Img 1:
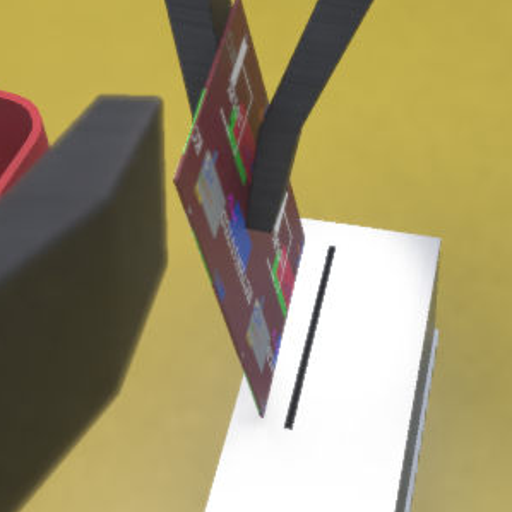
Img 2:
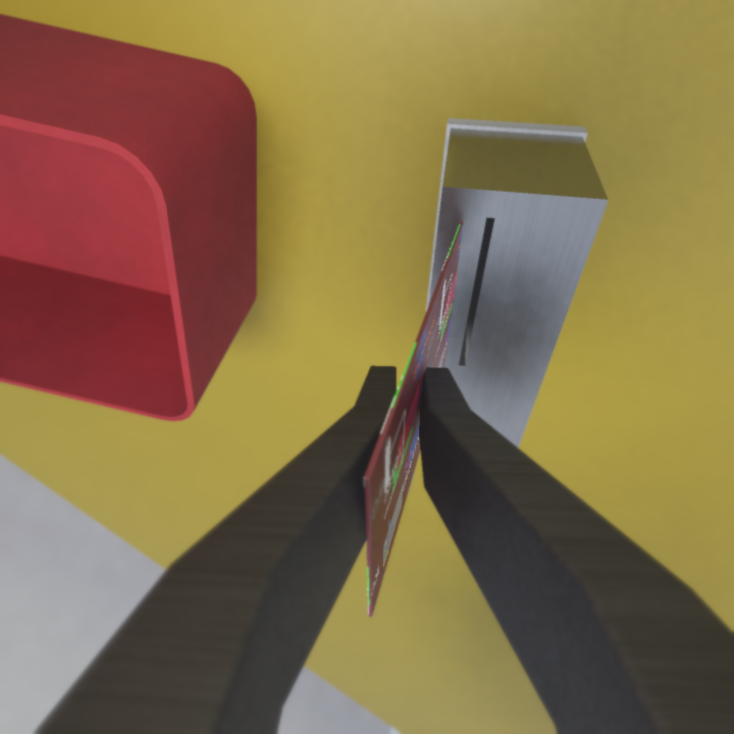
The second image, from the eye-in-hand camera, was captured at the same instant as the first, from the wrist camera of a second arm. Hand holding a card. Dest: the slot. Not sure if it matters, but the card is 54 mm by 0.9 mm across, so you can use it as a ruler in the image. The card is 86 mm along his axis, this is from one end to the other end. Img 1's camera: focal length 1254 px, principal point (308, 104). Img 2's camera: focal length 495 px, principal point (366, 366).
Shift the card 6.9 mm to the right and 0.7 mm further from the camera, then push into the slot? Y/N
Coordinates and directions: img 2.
No. Tilt the card's rear end 8° to the right, pivoting on its tip. Then make that move, and slide it straight in.

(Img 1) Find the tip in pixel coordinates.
(284, 323)

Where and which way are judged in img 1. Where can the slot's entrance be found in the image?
(311, 332)

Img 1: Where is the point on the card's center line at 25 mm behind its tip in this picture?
(265, 263)

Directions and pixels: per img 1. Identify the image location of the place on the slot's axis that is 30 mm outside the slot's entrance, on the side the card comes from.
(307, 261)

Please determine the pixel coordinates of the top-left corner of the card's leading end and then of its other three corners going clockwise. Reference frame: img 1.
(301, 243), (305, 244), (265, 413), (261, 412)

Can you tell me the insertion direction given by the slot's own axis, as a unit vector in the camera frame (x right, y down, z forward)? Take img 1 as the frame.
[0.03, 0.69, 0.73]

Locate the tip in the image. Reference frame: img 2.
(451, 302)

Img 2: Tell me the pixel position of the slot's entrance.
(474, 301)

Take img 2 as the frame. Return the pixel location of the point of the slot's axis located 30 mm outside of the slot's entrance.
(473, 367)

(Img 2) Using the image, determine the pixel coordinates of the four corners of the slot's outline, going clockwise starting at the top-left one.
(486, 217), (494, 218), (465, 365), (458, 365)

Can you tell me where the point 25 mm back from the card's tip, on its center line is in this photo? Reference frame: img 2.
(435, 354)

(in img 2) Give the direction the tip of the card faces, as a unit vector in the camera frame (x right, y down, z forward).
[0.30, -0.66, 0.69]

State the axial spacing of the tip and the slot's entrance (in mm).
1.8

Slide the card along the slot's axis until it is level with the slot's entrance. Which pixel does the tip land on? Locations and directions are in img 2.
(451, 298)

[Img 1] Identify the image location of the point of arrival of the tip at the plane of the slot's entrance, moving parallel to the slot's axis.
(284, 327)

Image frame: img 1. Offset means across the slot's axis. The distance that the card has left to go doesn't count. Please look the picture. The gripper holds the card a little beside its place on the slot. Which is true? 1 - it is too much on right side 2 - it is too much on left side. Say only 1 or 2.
2

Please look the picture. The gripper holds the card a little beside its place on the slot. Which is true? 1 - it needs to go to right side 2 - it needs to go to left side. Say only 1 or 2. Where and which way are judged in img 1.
1
